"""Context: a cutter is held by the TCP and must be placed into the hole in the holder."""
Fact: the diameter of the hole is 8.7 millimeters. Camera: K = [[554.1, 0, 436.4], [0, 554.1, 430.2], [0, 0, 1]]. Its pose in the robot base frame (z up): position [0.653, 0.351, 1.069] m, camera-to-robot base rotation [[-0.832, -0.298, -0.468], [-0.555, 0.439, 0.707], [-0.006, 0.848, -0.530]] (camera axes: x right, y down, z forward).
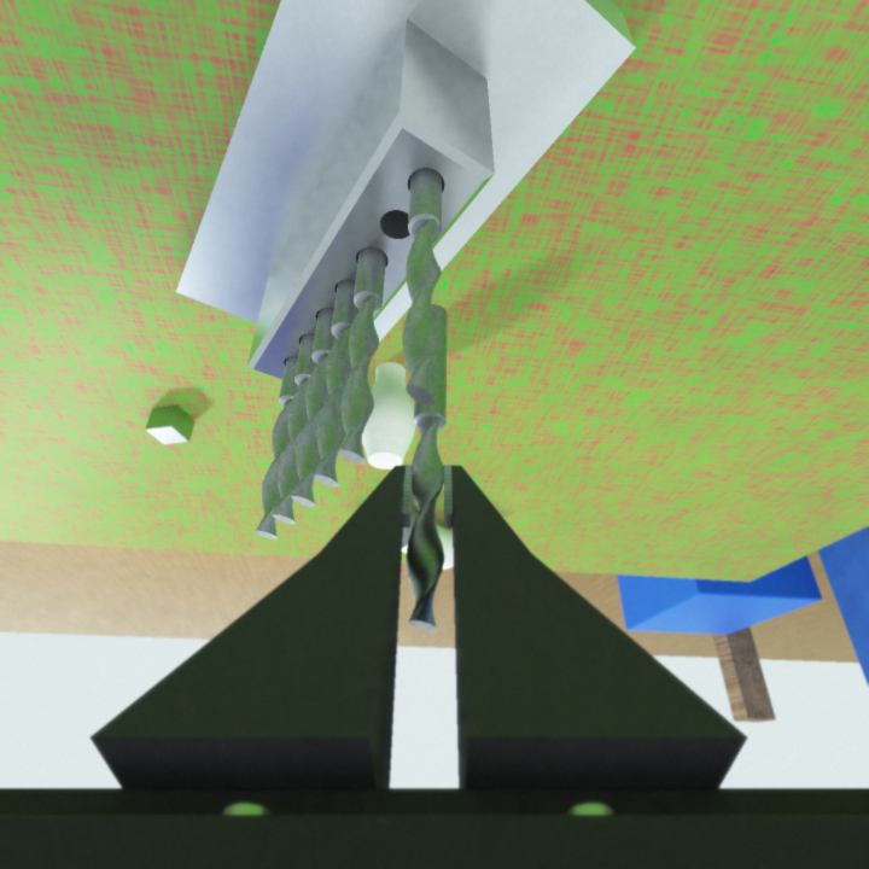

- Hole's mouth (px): [397, 224]
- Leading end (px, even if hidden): [433, 313]

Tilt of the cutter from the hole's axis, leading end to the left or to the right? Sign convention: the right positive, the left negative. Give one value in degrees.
+1.0

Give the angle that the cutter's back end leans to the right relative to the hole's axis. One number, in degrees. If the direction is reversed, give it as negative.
-1.0

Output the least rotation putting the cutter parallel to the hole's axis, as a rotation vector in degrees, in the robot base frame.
[-3, -3, 0]

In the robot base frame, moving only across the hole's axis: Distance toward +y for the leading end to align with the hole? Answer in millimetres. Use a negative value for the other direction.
-8.6

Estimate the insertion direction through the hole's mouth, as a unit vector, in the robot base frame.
[0.00, 0.00, -1.00]

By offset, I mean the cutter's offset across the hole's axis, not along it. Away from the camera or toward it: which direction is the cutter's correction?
Toward the camera.

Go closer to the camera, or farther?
Closer.
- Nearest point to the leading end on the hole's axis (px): [394, 263]
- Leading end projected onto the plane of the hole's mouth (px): [433, 275]
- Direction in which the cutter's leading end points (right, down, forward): [0.02, -0.81, 0.58]
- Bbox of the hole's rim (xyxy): [380, 210, 414, 239]

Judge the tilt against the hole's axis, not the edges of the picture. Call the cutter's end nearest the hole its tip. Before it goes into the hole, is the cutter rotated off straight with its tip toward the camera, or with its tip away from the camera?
It's rotated with its tip away from the camera.

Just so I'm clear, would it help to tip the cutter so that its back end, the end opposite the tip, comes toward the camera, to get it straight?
No
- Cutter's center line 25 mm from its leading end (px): [430, 385]
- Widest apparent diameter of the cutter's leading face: 22 px
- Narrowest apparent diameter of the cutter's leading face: 17 px
